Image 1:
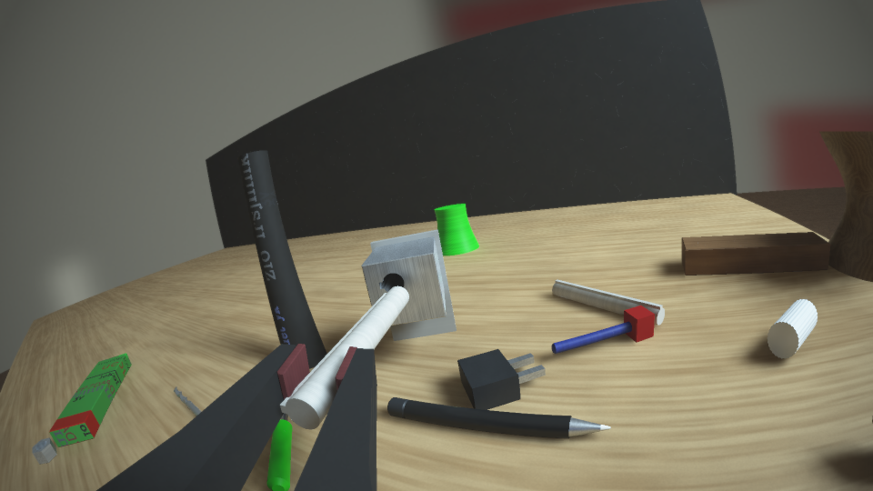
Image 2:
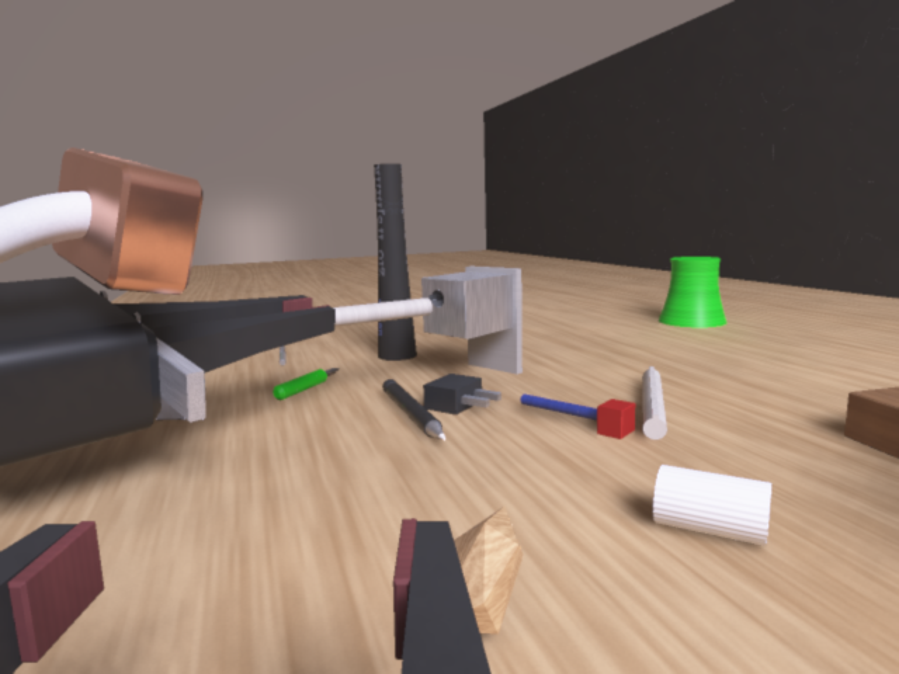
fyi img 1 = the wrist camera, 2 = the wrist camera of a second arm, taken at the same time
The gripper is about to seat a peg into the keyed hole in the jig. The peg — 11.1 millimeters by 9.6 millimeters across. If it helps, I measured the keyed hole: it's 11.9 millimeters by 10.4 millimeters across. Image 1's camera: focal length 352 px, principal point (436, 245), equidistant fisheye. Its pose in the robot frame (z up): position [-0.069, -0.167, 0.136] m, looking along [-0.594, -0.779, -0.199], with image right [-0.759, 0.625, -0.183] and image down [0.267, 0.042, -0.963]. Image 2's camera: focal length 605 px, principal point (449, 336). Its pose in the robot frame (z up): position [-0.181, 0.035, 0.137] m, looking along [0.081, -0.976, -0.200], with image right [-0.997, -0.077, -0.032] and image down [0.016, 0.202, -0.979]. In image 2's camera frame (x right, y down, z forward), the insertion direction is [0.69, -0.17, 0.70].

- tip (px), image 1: (398, 296)
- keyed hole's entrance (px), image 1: (393, 283)
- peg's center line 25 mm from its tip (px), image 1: (380, 319)
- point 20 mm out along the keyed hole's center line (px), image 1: (387, 298)
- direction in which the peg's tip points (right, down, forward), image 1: [0.18, -0.21, 0.96]
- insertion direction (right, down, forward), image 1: [0.00, -0.20, 0.98]
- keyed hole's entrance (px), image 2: (437, 298)
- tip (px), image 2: (427, 306)
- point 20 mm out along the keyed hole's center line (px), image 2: (411, 303)
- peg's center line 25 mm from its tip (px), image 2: (388, 311)
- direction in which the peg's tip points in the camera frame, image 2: [0.81, -0.12, 0.57]
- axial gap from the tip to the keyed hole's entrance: 11.5 mm
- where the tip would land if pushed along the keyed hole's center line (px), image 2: (441, 304)
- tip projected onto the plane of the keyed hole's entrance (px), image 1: (401, 288)
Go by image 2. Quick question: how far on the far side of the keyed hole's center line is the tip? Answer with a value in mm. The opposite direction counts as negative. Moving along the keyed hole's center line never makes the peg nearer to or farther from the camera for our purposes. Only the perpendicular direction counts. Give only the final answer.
-2.5
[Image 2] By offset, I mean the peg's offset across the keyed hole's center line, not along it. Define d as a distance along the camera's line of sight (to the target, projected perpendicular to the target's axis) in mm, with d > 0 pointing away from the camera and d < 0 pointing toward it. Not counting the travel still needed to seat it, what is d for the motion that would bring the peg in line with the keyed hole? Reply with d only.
2.5
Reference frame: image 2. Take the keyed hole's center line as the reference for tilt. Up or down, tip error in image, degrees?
Down 3°
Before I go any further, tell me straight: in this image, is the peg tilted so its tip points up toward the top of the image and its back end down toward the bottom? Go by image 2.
No
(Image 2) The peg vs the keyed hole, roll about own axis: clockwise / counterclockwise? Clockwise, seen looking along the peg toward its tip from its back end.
clockwise
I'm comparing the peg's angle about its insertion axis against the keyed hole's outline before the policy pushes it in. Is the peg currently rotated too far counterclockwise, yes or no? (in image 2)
No.
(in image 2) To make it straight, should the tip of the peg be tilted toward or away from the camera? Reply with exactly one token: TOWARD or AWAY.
AWAY
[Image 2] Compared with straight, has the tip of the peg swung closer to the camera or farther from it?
closer
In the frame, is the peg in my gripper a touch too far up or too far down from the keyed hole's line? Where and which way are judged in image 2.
down
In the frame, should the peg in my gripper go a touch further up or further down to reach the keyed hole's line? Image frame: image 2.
up
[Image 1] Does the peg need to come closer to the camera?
Yes.
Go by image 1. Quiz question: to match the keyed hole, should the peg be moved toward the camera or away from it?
Toward it
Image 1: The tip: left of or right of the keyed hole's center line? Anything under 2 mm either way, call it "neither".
right
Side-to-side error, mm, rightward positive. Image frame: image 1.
4.1 mm
